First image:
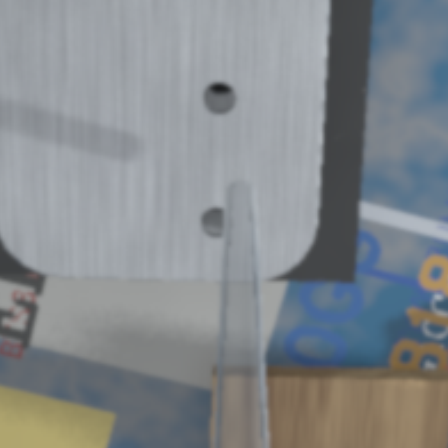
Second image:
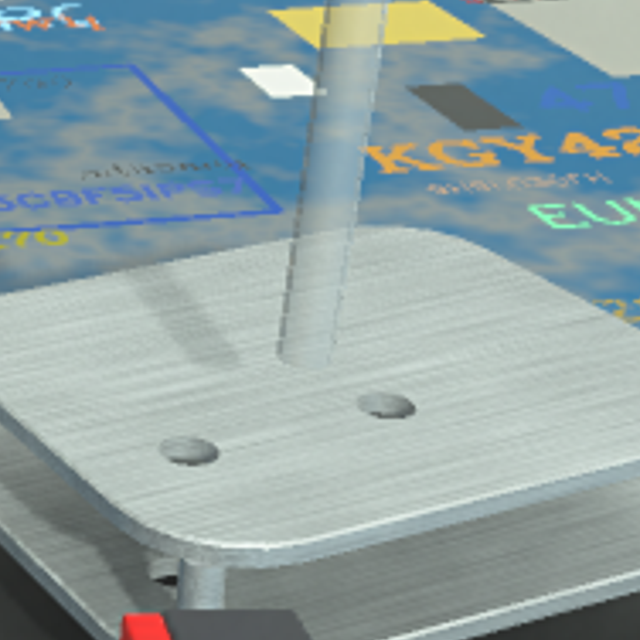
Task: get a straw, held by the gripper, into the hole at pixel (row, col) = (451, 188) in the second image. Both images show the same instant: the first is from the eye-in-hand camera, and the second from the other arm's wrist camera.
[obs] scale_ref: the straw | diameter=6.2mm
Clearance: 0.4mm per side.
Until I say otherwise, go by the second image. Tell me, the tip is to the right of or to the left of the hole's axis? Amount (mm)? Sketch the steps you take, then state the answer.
Tip at (304, 357), hole at (188, 451)
Gap along the axis ≈ 12.1 mm
Pushed straight in, it lands at (293, 451)
Its miss has a component of 104.0 px to the right
Scale that way ≈ 8.94 px/mm
Offset = 104.0 / 8.94 = 11.6 mm
Final answer: 11.6 mm right
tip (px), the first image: (240, 194)
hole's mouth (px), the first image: (216, 222)
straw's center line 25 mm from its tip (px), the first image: (240, 238)
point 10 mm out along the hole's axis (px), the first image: (215, 240)
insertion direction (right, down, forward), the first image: [-0.01, -0.27, 0.96]
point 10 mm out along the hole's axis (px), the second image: (196, 373)
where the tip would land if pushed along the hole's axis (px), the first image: (240, 175)
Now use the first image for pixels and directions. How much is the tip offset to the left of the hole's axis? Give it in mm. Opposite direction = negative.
-4.8
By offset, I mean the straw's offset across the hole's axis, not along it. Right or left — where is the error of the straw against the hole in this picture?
Right
